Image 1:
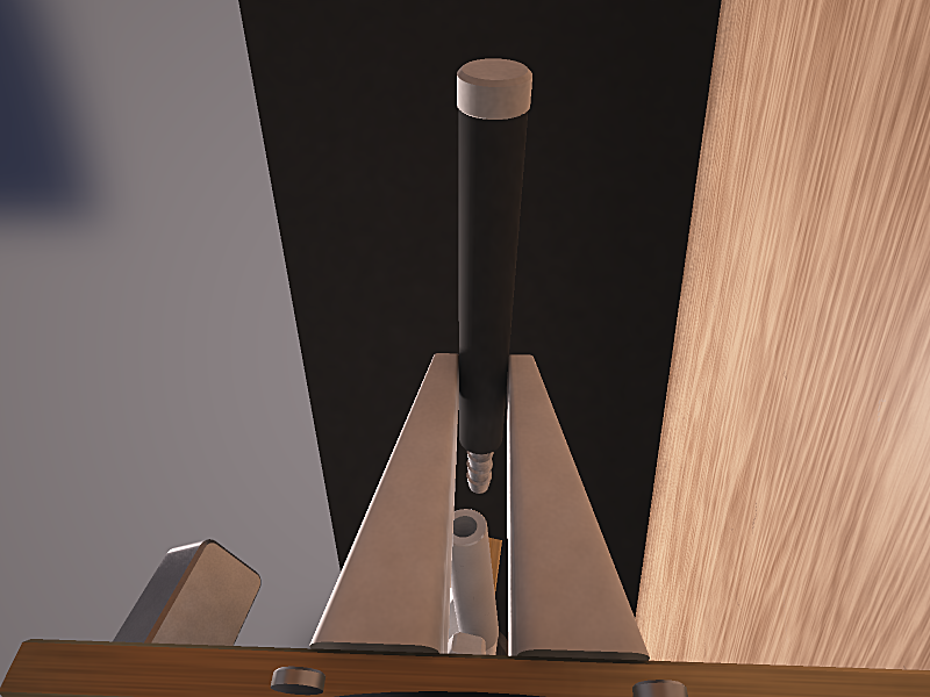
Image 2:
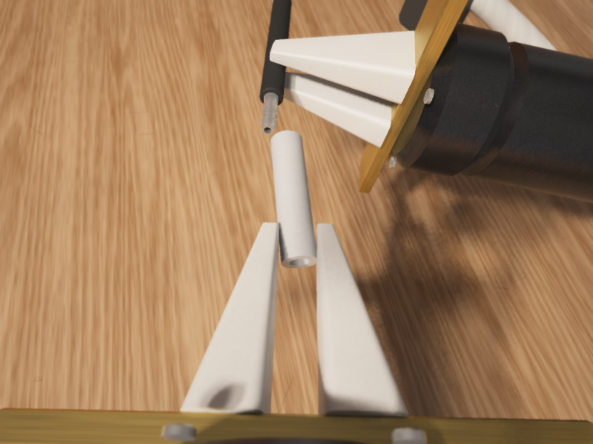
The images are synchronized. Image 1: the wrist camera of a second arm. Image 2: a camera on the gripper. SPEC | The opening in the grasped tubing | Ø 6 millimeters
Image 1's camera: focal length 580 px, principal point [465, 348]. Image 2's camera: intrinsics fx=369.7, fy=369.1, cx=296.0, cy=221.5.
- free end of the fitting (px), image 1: [478, 485]
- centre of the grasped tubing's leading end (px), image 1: [463, 526]
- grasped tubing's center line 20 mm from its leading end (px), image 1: [471, 580]
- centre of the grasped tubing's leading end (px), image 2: [286, 140]
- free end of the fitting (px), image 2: [267, 130]
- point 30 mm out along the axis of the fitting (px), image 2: [259, 200]
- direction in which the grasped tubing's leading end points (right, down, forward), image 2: [-0.10, -0.90, 0.42]
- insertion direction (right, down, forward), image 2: [0.04, -0.84, 0.54]
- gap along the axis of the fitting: 6.6 mm
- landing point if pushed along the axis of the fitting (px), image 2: [287, 126]
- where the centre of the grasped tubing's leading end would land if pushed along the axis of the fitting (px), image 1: [464, 510]

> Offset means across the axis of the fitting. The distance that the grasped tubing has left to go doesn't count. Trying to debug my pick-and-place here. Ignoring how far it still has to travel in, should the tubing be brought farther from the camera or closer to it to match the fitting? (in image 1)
Farther

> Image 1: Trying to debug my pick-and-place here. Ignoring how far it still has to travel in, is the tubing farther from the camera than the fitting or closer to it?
Closer

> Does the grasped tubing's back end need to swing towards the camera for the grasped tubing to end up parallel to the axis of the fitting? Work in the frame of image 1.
no

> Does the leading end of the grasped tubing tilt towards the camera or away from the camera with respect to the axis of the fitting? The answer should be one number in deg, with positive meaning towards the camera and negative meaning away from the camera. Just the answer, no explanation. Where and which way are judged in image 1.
-9

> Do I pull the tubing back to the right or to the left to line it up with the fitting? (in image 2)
left

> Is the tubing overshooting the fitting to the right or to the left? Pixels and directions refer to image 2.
right

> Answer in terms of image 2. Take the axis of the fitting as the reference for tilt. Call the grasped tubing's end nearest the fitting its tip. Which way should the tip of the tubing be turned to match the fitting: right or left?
Right

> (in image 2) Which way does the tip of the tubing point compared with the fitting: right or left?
Left

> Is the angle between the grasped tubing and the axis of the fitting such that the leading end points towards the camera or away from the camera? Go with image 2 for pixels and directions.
towards

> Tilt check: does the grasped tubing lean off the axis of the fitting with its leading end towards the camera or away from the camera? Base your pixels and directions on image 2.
towards
